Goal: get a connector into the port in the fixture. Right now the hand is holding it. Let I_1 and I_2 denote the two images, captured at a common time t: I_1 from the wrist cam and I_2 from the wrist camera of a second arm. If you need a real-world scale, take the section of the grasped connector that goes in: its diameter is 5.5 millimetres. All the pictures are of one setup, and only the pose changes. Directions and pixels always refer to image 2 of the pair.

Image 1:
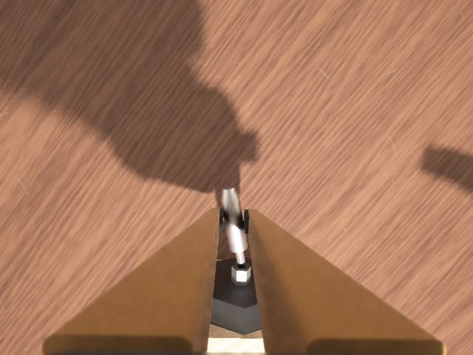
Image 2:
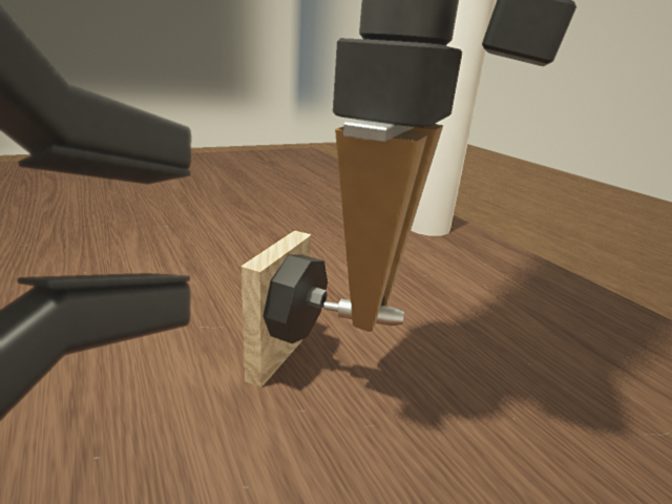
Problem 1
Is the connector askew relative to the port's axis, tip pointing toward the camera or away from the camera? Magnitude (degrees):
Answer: Toward, 9°
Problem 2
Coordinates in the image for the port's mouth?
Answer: (323, 299)
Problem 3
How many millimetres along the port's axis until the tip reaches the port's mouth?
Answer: 0.5 mm

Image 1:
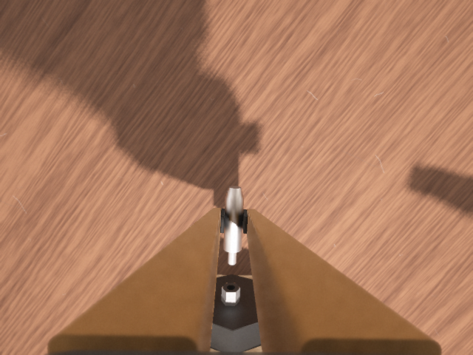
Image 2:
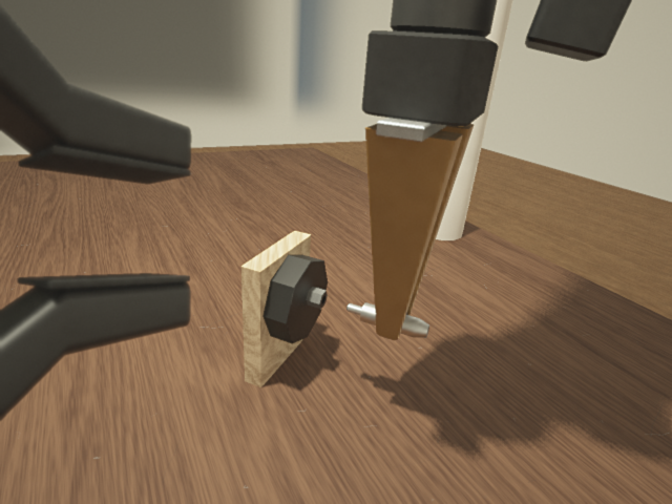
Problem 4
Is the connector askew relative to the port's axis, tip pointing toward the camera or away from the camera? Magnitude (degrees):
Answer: 0°
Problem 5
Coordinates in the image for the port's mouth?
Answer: (323, 299)
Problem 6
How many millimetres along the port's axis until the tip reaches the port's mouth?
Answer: 17.5 mm

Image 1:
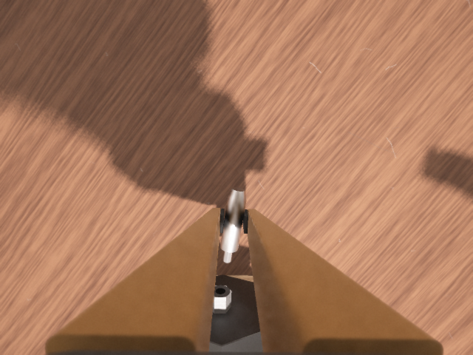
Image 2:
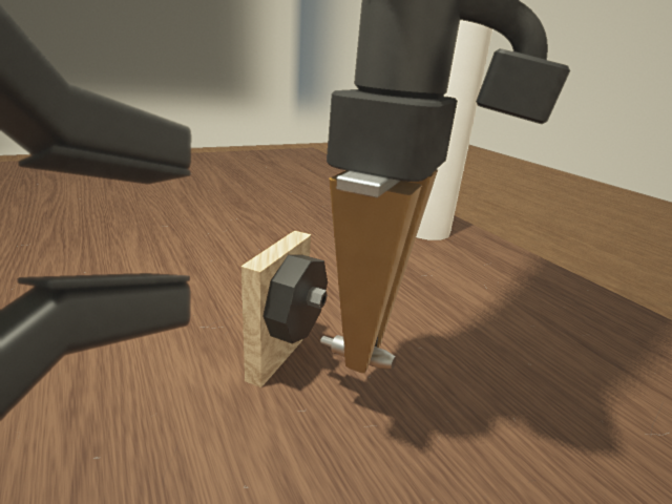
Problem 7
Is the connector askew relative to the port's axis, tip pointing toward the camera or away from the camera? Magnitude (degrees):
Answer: Away, 9°
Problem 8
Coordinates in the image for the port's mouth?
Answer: (323, 299)
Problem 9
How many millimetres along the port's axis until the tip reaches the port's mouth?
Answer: 2.5 mm

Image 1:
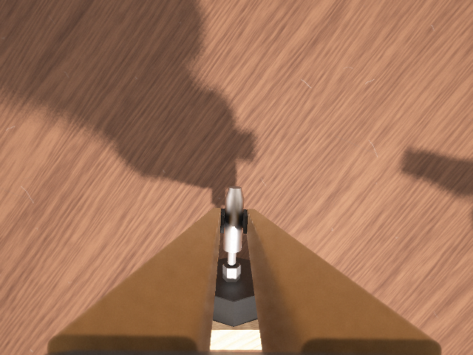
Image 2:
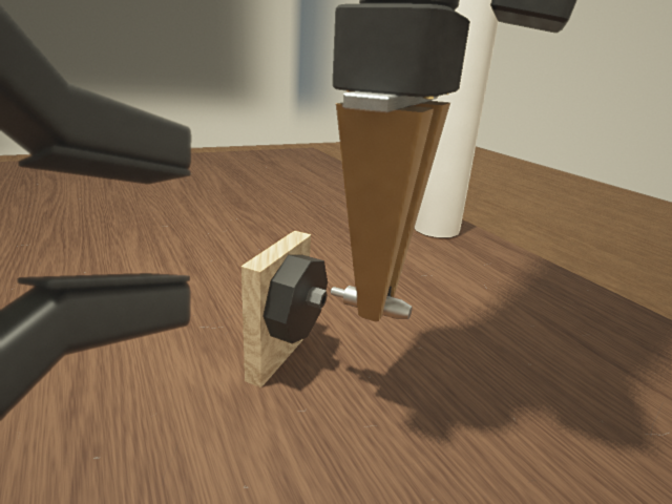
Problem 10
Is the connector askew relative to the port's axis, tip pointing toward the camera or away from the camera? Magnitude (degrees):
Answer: Away, 2°
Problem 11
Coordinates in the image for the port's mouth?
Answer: (323, 299)
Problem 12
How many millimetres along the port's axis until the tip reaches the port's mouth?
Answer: 5.2 mm
